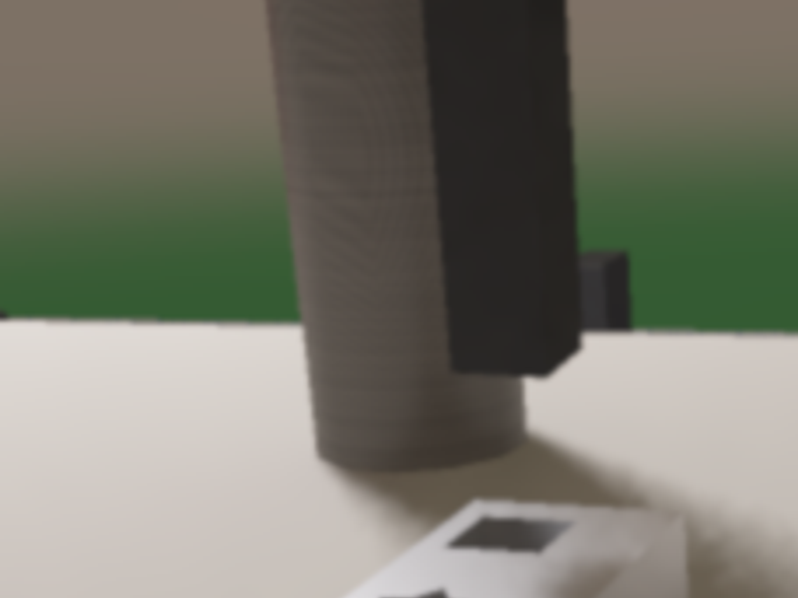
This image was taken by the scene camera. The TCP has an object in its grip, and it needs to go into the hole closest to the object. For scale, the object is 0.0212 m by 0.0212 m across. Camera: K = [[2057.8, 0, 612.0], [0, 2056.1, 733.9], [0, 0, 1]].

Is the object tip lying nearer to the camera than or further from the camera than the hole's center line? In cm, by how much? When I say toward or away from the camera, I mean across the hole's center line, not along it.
Can't tell exactly from this view: probably between 0.10 cm nearer and 1.00 cm further. A closer look or another angle would help.
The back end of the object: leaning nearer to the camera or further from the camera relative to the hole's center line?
nearer
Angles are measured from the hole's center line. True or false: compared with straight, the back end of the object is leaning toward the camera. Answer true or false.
true
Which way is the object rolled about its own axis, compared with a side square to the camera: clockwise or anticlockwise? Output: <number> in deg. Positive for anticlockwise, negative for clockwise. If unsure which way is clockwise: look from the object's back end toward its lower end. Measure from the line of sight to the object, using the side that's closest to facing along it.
-23
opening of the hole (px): x=510, y=534
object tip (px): x=517, y=361
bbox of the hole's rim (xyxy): [441, 516, 577, 553]
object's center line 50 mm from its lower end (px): x=502, y=112
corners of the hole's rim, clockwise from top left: x=441, y=547, x=482, y=516, x=577, y=521, x=539, y=553
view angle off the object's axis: 73°
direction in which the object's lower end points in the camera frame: [0.04, 0.89, 0.46]
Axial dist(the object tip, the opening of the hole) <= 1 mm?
no
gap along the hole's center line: 3.51 cm
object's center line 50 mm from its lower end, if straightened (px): x=499, y=109
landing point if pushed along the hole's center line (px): x=529, y=524
